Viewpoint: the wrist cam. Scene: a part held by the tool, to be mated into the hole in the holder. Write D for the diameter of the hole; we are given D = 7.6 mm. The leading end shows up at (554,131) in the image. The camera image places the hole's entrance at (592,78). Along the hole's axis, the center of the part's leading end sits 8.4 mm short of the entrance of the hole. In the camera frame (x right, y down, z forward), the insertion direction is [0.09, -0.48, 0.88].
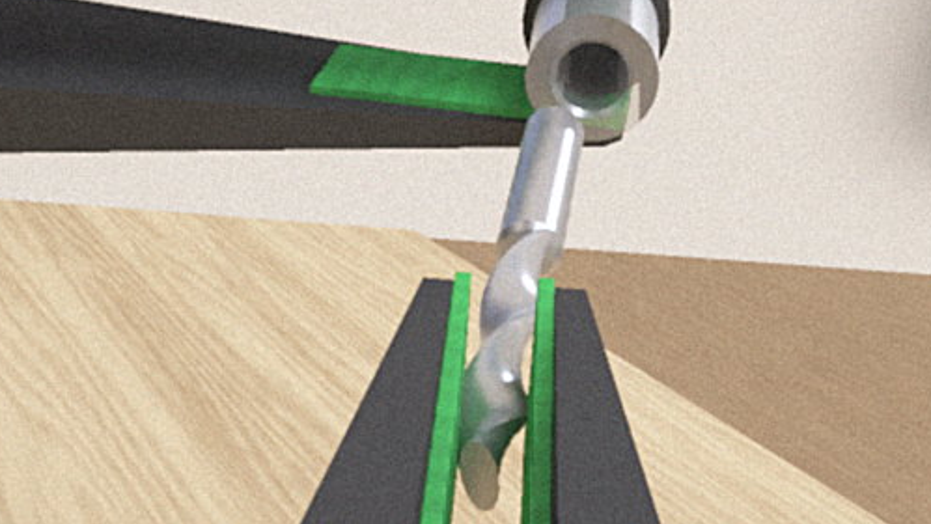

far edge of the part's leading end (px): (553,152)
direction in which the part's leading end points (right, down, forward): [0.13, -0.49, 0.86]
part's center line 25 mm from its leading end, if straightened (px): (541,240)

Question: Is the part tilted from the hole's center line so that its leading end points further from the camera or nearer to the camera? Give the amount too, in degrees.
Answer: 1.2° nearer

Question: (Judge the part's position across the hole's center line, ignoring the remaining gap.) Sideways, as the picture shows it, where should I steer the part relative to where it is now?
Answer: Further right

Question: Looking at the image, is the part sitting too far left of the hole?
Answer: Yes

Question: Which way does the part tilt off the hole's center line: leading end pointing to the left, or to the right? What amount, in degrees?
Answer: 2.2° right

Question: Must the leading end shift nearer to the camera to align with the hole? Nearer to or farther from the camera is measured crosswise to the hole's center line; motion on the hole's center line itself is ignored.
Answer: yes

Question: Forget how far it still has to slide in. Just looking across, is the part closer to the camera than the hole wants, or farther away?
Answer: farther away
